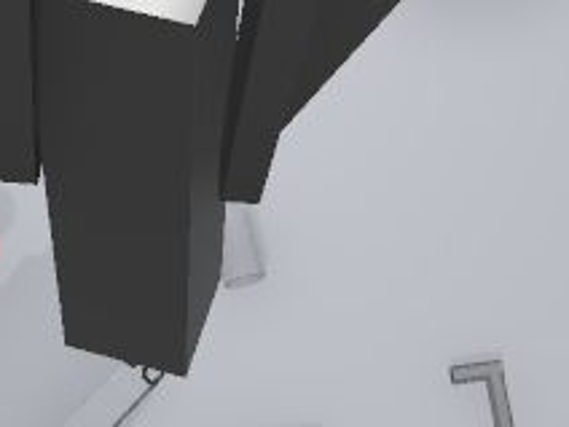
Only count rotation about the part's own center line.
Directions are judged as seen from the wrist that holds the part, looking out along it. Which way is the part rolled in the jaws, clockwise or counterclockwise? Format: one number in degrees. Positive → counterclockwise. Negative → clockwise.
-15
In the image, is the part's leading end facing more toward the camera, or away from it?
Away
